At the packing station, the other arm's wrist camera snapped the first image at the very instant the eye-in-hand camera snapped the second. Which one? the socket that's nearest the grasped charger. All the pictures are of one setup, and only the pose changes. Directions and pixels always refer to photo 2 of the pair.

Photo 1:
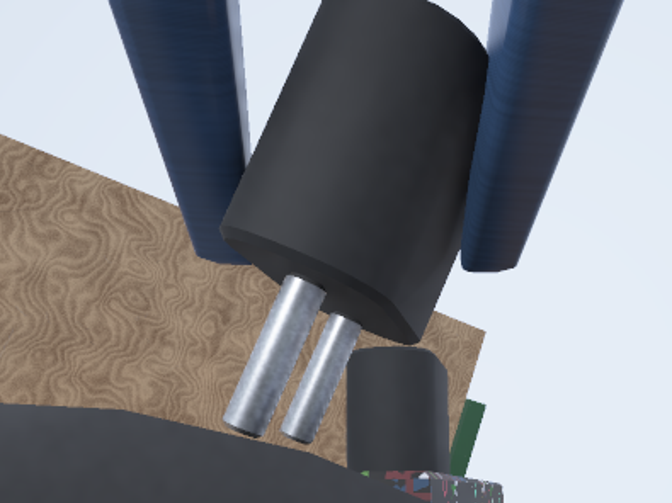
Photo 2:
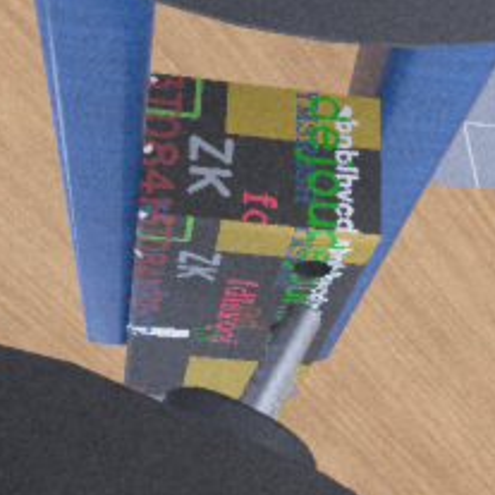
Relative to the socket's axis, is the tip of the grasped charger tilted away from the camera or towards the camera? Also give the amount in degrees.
5° away

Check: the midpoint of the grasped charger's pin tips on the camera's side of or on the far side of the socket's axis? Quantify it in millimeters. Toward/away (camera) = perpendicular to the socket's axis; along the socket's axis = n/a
1.9 mm to the far side

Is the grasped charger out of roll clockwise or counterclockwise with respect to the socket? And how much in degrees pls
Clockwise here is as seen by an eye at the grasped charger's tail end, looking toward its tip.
2° counterclockwise

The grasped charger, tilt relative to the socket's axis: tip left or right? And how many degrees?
24° right

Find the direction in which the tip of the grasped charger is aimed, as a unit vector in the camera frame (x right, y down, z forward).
[0.42, -0.79, 0.44]

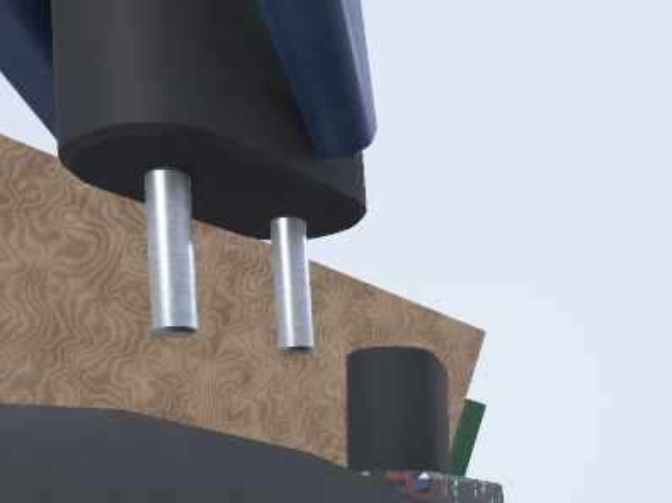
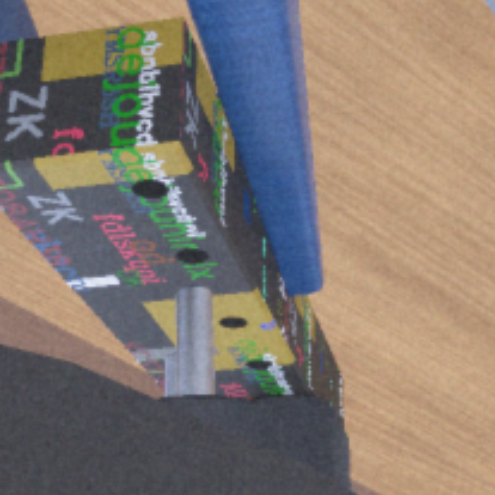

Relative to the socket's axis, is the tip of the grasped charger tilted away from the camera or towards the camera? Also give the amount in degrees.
3° away

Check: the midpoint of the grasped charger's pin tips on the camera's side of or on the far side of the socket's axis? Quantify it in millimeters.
0.9 mm to the camera's side

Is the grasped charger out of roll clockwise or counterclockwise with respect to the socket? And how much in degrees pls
21° clockwise

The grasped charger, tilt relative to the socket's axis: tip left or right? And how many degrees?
2° left

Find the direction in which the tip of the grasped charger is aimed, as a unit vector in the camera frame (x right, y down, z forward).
[-0.06, -0.89, 0.46]

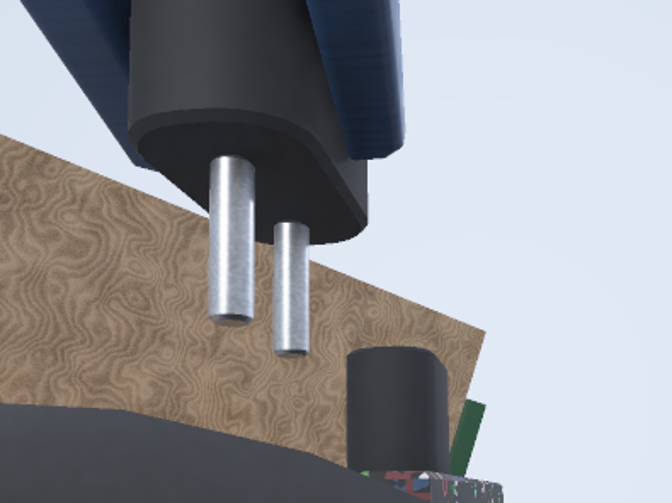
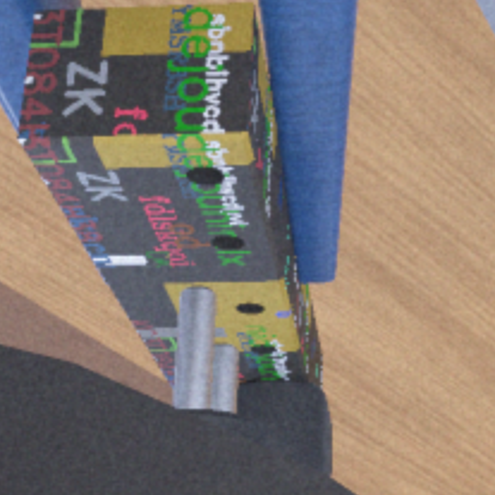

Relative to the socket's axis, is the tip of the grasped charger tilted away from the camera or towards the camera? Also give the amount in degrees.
0°

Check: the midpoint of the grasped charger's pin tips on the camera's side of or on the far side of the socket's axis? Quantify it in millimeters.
0.0 mm

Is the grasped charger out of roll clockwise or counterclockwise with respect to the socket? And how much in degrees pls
0°

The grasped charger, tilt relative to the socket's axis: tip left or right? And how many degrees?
0°

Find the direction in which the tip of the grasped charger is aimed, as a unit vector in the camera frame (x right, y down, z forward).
[0.02, -0.92, 0.39]
